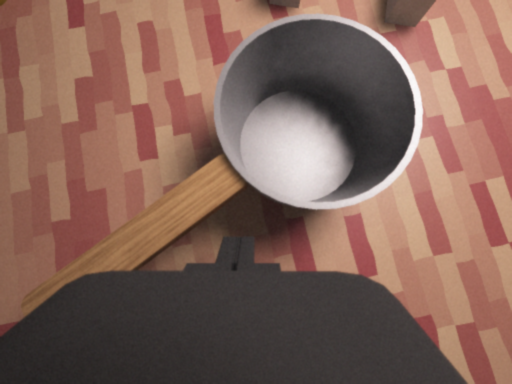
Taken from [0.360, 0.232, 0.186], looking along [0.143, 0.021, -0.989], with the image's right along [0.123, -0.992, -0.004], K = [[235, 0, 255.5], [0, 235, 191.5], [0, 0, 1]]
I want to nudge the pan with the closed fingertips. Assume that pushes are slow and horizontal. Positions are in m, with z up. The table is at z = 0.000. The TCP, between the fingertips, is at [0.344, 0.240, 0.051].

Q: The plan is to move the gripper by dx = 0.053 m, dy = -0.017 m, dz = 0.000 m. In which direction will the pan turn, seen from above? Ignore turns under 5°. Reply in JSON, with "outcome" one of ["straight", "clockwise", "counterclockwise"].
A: {"outcome": "straight"}

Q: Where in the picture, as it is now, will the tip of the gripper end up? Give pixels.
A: [279, 165]

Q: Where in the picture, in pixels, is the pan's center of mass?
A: [293, 140]

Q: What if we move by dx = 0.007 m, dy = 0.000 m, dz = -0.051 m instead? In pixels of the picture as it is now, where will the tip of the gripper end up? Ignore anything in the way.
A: [245, 236]

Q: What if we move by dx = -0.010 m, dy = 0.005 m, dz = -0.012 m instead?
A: [229, 266]

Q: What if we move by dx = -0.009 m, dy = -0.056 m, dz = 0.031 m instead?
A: [362, 298]

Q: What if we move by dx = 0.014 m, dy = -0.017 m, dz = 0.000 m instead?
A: [272, 231]

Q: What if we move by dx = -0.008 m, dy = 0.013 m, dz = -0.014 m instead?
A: [218, 260]

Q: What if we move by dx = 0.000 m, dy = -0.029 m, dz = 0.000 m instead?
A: [291, 259]

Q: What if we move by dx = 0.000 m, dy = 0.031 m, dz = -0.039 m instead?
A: [201, 241]
